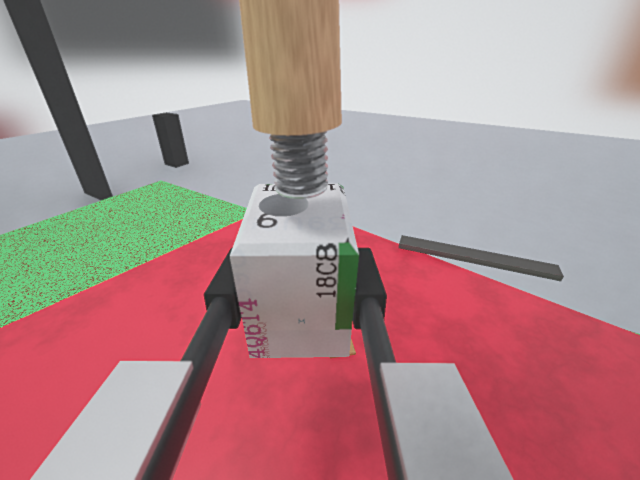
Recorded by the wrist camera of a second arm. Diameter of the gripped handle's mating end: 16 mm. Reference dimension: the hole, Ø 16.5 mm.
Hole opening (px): [283, 204]
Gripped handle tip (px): [301, 188]
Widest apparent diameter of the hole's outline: 50 px
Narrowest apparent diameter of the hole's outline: 23 px
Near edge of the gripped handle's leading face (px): [302, 199]
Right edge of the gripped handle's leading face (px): [326, 186]
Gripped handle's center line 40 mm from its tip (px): [291, 24]
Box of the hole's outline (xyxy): [258, 193, 308, 216]
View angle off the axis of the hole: 63 degrees
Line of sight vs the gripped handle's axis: 66 degrees
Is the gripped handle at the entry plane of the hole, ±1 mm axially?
No
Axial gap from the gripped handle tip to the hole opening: 8.8 mm
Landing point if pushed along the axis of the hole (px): [302, 214]
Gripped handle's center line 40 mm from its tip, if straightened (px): [297, 24]
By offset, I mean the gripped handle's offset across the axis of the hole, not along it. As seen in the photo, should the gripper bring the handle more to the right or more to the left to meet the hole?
It should bring it more to the left.
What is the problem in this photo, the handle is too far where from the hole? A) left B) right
B
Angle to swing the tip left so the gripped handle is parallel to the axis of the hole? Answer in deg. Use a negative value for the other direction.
2
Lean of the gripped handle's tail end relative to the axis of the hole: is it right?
No
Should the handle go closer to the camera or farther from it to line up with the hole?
Farther
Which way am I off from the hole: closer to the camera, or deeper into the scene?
Closer to the camera.
